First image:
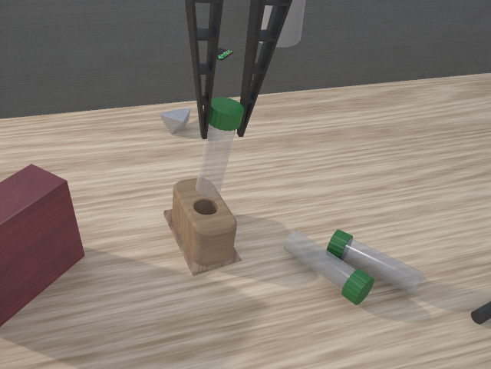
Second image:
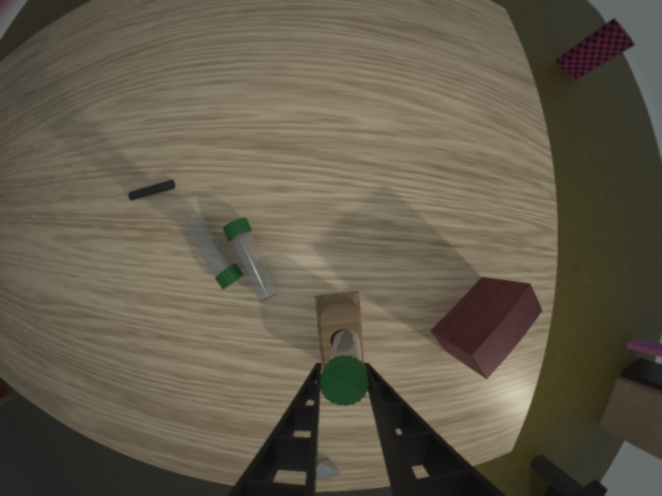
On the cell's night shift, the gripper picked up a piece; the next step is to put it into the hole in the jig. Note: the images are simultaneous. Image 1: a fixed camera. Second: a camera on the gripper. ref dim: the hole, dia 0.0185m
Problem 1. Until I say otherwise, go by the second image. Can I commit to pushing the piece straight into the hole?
No. Swing the piece's back end 4° to the right and 4° further from the camera, pivoting on its tip. Shift the piece 3.3 mm to the left and 6.3 mm further from the camera. Then push it straight in.
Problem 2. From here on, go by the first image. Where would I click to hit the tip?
(207, 190)
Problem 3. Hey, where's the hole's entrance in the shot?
(206, 206)
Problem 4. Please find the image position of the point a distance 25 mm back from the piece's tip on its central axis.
(214, 161)
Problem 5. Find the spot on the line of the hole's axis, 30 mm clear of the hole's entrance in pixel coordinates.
(209, 173)
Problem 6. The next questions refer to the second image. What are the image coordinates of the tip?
(346, 341)
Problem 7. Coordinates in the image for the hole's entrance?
(341, 340)
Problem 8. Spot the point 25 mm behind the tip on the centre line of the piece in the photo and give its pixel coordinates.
(346, 353)
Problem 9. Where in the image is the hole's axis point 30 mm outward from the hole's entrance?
(344, 355)
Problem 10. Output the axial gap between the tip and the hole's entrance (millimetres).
20.5
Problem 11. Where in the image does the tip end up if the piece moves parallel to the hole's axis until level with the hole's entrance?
(344, 332)
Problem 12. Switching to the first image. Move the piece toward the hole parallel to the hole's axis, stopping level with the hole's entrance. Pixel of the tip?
(205, 212)
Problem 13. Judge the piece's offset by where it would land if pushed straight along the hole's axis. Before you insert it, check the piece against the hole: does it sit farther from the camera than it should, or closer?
Closer
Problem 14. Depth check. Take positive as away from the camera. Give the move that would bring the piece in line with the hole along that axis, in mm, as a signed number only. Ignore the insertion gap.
+7.1
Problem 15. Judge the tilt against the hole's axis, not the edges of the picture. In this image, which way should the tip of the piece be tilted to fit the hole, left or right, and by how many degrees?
Right, 5 degrees
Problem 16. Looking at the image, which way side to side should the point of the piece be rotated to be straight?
Right
